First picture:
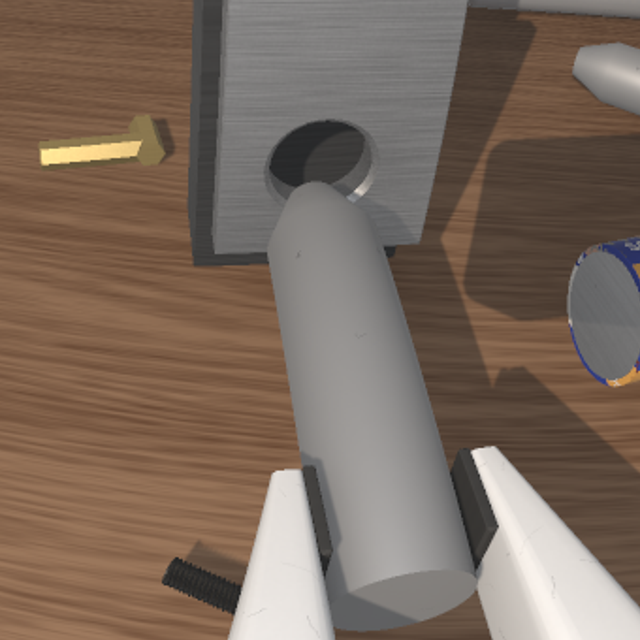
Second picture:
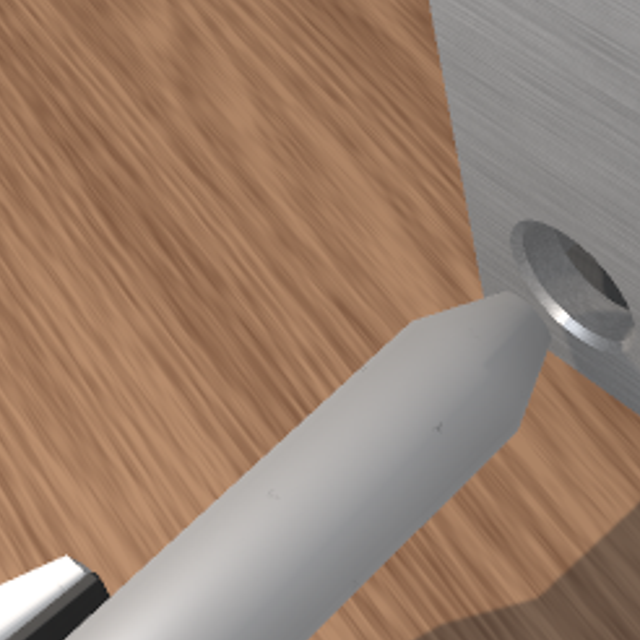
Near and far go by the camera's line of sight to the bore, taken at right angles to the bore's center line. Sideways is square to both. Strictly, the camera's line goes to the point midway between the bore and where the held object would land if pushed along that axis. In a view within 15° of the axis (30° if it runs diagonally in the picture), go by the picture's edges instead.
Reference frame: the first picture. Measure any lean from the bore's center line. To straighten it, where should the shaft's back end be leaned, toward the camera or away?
It should be leaned toward the camera.

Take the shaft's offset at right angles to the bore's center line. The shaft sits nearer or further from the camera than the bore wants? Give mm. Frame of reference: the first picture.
Further, 2 mm.

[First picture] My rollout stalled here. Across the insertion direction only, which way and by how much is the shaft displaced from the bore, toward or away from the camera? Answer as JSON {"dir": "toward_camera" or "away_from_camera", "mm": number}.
{"dir": "away_from_camera", "mm": 2}

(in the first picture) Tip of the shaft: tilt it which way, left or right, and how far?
1.6° to the left

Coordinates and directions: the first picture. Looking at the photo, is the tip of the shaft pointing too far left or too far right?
It's pointing too far right.

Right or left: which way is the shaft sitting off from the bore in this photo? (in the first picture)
left

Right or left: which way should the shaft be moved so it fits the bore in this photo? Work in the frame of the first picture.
right

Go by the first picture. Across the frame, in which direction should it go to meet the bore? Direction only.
right
